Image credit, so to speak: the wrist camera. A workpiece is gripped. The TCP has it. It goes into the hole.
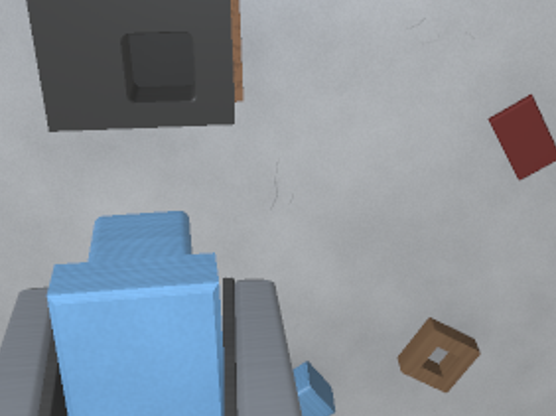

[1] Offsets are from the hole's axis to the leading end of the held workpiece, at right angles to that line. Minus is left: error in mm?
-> 5.2 mm
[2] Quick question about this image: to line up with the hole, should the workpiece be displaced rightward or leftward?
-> It should be displaced leftward.
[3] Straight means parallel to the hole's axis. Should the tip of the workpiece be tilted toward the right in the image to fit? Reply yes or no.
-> yes
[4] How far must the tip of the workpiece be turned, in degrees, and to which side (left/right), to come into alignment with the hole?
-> 3.2 degrees, right
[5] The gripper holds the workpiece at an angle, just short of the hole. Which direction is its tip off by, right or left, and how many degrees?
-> Left, 3.2 degrees
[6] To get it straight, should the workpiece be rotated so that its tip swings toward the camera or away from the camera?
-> Toward the camera
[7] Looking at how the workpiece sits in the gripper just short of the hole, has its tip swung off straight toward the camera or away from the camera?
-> Its tip has swung 4.9° away from the camera.
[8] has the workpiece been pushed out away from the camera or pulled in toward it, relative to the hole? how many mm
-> pushed out away from the camera, 9.4 mm
